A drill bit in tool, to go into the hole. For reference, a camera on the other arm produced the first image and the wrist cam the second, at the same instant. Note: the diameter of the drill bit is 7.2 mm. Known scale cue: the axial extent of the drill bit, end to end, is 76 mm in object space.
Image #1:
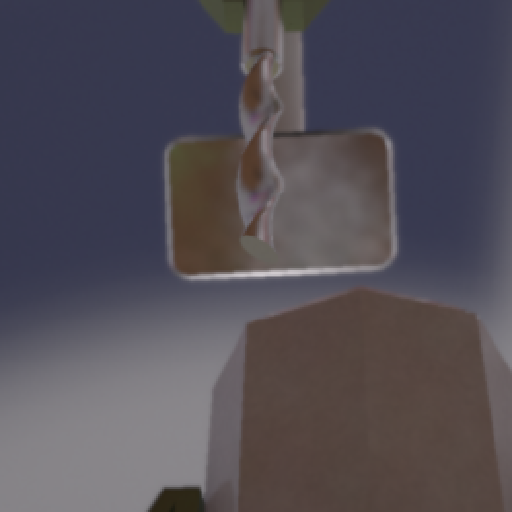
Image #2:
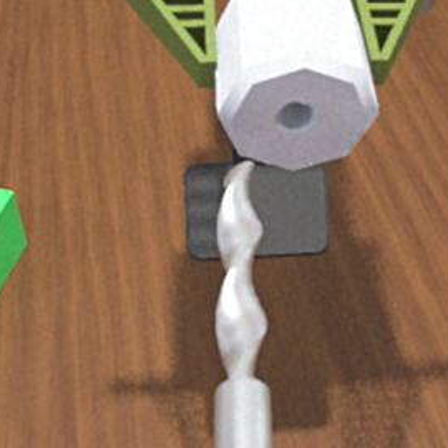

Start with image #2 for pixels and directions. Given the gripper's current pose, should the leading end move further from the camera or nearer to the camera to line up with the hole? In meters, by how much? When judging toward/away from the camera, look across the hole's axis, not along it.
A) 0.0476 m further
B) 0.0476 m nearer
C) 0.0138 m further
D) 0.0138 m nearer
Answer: C
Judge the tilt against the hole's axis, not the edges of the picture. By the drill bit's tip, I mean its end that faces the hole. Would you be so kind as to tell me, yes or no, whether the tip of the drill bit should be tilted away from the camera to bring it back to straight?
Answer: No
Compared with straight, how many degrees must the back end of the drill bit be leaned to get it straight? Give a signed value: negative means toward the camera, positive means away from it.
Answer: +3°
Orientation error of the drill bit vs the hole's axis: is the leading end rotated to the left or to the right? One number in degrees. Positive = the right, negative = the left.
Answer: 1
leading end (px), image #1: [259, 249]
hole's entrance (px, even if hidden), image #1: [355, 368]
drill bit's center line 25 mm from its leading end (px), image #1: [261, 131]
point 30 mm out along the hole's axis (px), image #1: [347, 173]
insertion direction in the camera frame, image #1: [0.04, 0.69, -0.72]
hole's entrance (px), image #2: [295, 117]
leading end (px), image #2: [238, 174]
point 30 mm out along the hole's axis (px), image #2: [309, 232]
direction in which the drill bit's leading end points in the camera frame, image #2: [-0.01, -0.66, 0.75]
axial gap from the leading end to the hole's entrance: 0.0279 m
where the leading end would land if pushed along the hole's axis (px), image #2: [233, 69]
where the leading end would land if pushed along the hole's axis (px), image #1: [251, 430]
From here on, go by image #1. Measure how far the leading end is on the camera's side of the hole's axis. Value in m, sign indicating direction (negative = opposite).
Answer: -0.0132
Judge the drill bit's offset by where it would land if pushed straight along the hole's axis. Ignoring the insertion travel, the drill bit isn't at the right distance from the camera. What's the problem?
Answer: It's too far from the camera.
